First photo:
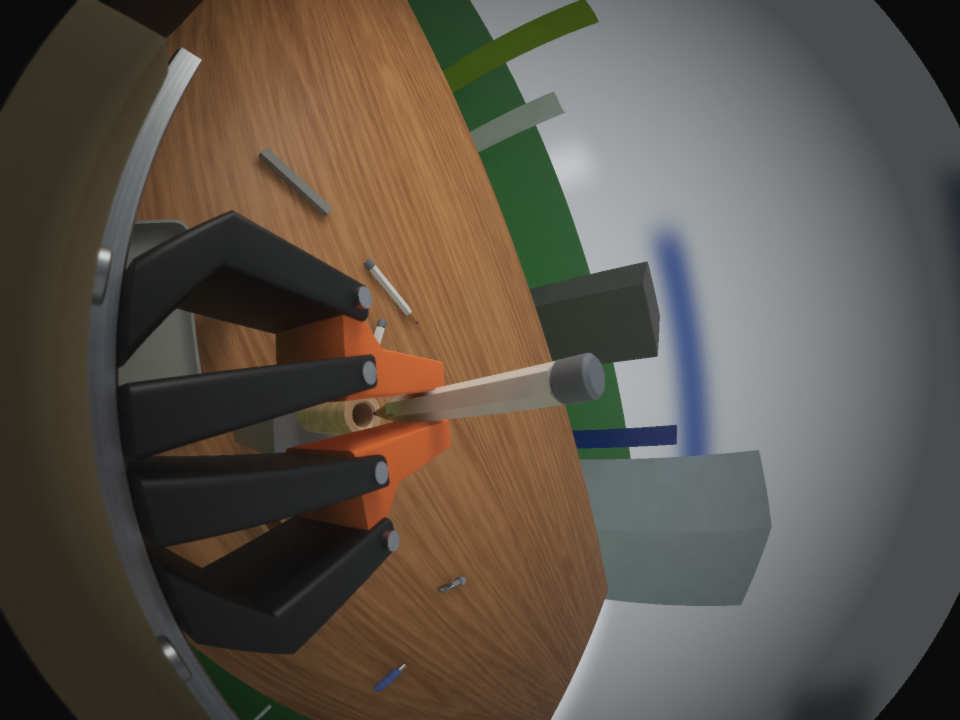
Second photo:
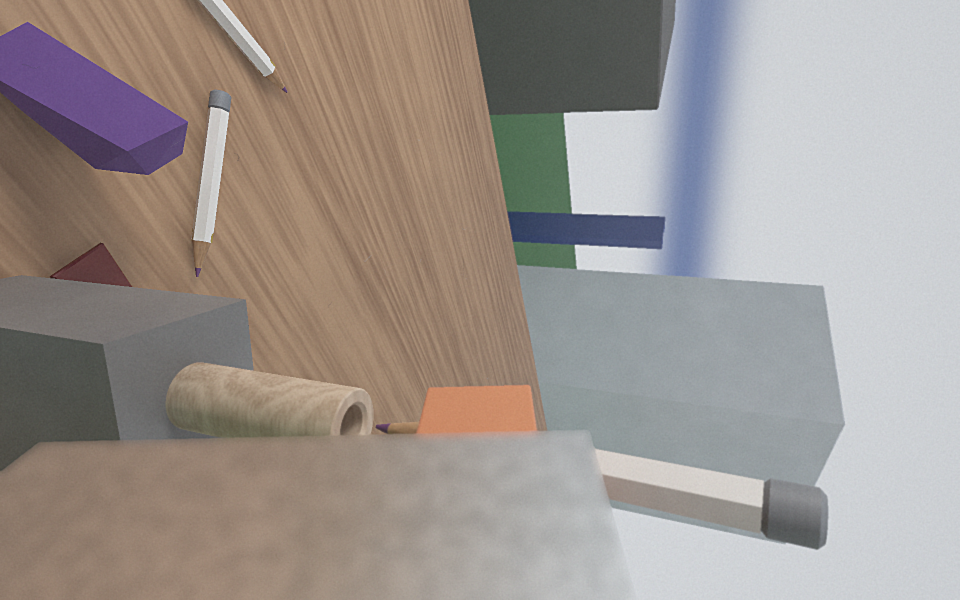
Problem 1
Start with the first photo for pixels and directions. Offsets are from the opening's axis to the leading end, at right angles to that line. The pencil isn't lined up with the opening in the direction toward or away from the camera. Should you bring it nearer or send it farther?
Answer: Nearer
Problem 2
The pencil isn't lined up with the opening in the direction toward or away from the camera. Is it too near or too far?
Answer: Too far
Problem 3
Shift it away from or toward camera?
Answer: Toward
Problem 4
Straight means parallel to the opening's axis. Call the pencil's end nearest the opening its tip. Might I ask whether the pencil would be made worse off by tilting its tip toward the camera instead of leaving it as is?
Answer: No
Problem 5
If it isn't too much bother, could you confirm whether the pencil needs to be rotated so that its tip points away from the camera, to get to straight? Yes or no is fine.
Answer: No
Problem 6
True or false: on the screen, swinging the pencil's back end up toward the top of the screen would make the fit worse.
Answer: True
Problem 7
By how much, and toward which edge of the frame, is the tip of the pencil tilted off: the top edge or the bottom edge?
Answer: 4° toward the bottom edge
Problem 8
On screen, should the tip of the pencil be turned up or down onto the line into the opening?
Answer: up
